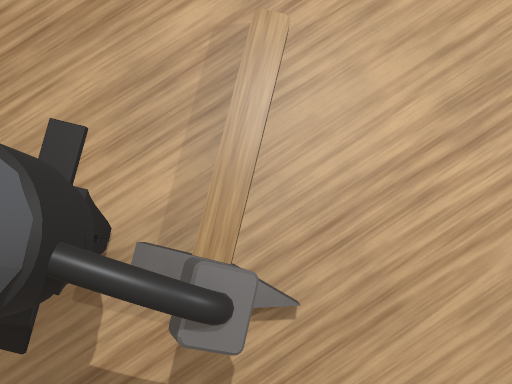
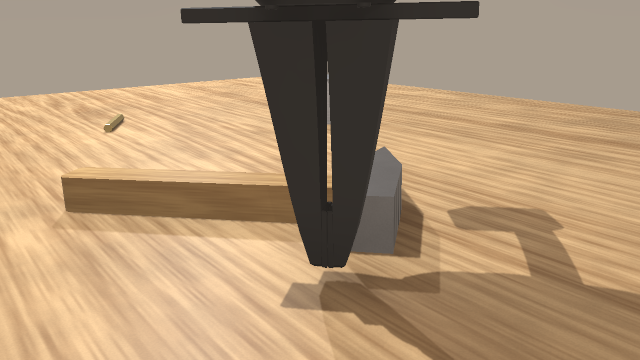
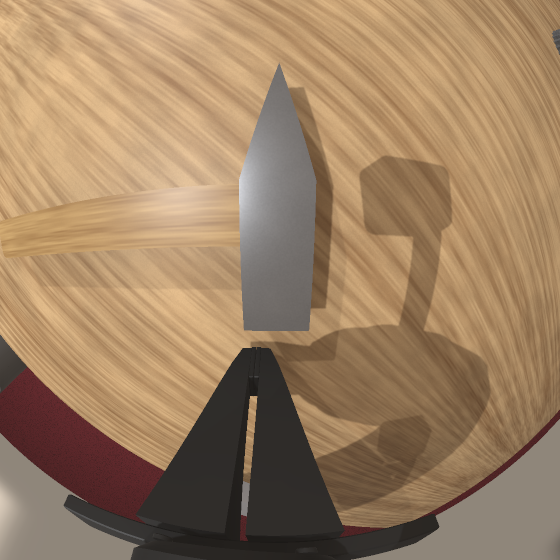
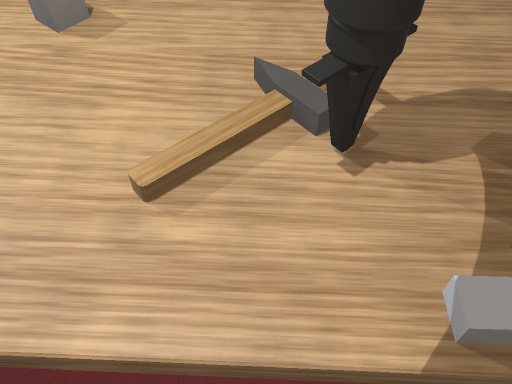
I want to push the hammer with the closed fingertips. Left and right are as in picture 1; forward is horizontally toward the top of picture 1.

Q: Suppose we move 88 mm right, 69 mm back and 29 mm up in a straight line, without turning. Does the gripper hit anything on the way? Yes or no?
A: Yes
